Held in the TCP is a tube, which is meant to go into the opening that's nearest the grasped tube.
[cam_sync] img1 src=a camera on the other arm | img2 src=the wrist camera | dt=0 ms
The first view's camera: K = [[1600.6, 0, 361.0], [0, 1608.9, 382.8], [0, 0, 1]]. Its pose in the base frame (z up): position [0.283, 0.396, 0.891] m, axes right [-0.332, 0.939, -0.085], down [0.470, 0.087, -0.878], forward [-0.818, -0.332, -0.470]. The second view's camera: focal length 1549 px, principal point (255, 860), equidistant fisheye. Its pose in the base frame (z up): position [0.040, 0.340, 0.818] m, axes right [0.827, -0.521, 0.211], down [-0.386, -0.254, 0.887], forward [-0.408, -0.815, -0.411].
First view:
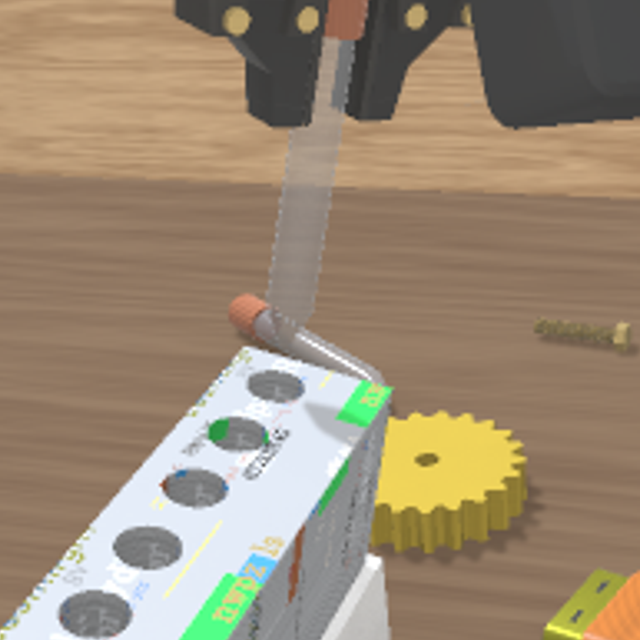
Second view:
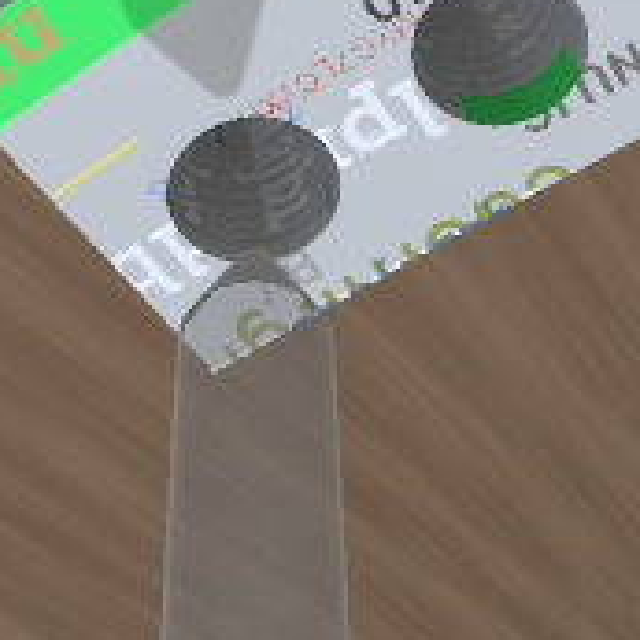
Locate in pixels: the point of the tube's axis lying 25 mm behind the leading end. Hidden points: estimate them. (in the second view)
(255, 529)

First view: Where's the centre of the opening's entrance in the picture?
(275, 386)

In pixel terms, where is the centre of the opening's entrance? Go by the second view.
(253, 191)

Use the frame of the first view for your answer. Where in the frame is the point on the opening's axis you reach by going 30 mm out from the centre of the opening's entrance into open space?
(289, 258)

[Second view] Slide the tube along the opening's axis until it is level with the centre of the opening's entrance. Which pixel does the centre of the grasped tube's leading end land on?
(242, 191)

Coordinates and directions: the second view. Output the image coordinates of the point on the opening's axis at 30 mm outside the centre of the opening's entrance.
(303, 453)

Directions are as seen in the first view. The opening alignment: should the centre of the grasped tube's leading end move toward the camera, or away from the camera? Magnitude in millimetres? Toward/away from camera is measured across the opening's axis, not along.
toward, 0.4 mm

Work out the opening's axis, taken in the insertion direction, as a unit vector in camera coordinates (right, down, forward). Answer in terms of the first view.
[-0.12, 0.84, 0.53]

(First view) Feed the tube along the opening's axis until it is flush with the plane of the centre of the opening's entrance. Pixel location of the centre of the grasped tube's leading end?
(279, 385)

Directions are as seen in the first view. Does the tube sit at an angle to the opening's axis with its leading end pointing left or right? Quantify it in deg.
left, 2.2°

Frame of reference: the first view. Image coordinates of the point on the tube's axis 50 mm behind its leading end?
(319, 111)

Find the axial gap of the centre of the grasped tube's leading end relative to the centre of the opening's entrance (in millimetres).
9.7 mm

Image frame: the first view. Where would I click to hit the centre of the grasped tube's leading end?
(283, 345)

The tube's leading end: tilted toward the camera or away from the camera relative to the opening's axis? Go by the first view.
toward

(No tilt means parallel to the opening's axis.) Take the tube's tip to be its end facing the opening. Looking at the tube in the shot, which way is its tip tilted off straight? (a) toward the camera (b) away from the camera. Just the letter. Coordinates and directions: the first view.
a

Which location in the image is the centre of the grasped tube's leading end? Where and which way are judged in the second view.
(255, 262)
